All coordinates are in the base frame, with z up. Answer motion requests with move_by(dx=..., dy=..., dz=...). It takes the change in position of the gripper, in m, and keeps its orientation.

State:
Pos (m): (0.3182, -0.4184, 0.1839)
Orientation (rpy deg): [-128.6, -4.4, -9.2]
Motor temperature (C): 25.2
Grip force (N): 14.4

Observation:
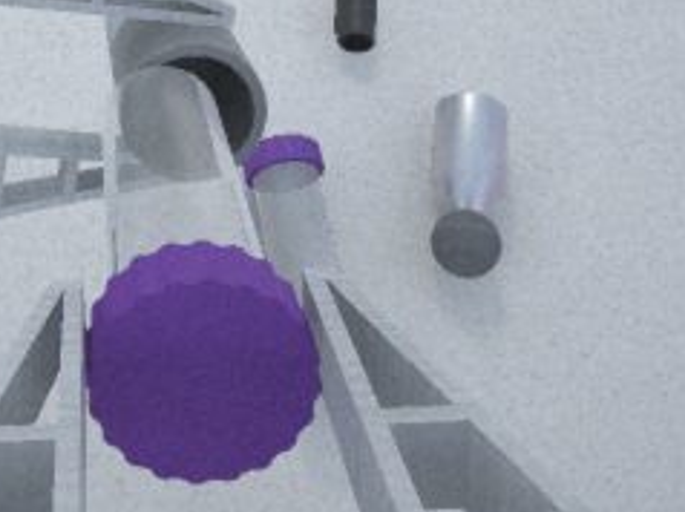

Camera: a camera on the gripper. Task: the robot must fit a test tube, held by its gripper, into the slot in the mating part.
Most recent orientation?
[-128.6, -4.4, -9.2]
